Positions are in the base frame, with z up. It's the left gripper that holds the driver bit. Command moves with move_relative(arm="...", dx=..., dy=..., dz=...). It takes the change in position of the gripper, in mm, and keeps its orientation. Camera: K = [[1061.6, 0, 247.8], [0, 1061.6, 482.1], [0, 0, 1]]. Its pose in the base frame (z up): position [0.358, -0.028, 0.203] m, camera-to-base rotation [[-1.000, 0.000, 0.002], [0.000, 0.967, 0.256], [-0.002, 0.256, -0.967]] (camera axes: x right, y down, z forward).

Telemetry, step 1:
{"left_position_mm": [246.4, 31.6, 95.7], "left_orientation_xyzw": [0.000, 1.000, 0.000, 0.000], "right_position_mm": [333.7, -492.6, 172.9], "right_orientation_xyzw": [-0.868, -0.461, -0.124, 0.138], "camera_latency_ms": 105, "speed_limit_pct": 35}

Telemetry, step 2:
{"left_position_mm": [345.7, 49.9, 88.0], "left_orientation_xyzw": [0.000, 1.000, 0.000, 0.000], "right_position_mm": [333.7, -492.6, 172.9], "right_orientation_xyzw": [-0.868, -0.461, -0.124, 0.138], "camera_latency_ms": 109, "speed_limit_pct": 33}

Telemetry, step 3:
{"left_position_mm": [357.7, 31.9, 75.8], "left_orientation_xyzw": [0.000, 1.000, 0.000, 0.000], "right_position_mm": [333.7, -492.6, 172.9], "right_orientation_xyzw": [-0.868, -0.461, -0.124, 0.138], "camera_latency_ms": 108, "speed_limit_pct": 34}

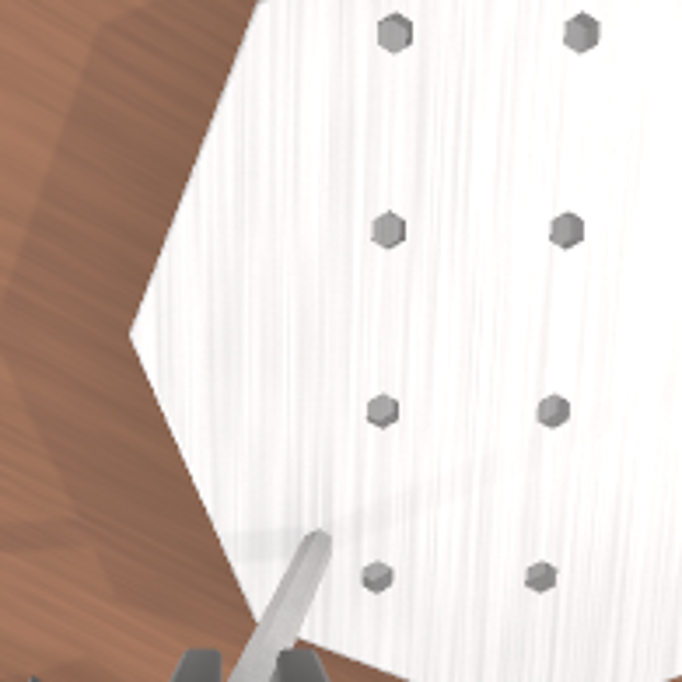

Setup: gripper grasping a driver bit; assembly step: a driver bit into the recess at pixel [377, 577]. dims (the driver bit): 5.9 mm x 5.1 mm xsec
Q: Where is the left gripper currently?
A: [357.7, 31.9, 75.8]

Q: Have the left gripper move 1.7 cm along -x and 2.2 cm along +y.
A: move_relative(arm="left", dx=-17.0, dy=22.0, dz=0.0)

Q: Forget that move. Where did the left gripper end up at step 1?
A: [246.4, 31.6, 95.7]
